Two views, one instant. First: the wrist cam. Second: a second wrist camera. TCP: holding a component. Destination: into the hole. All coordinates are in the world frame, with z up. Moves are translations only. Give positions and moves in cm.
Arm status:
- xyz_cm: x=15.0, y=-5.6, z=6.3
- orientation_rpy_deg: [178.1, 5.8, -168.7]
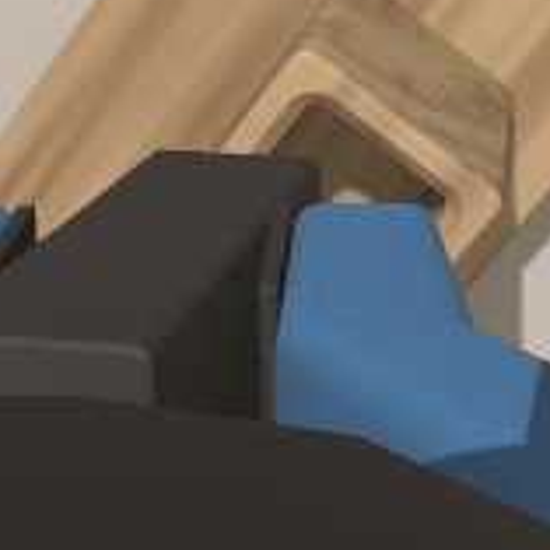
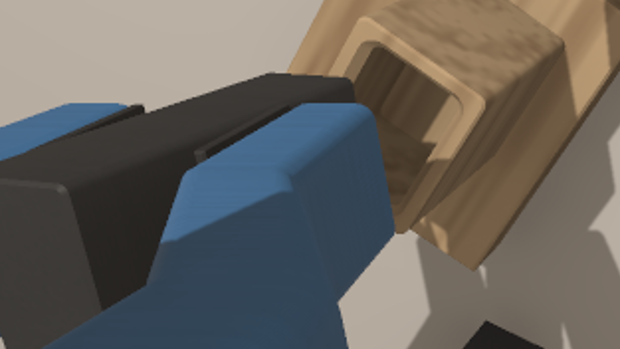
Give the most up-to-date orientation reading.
[178.1, 5.8, -168.7]
